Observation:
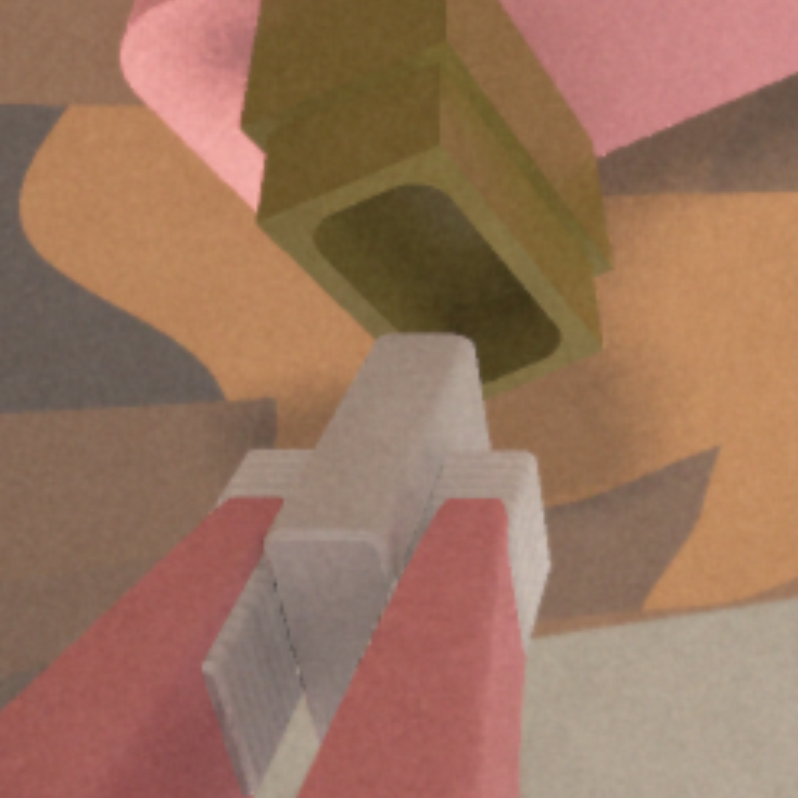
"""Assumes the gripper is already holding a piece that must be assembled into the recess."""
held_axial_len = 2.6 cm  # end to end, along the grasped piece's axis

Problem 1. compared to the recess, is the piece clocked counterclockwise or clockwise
clockwise
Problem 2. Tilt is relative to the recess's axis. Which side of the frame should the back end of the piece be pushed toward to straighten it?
Right
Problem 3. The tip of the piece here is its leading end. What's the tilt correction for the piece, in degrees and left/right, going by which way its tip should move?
17° left
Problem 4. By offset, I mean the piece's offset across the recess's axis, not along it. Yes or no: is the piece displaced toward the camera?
No
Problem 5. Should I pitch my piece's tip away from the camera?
No.
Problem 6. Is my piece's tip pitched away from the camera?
Yes.
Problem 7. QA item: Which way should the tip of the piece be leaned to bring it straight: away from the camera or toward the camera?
The tip should be leaned 11° toward the camera.
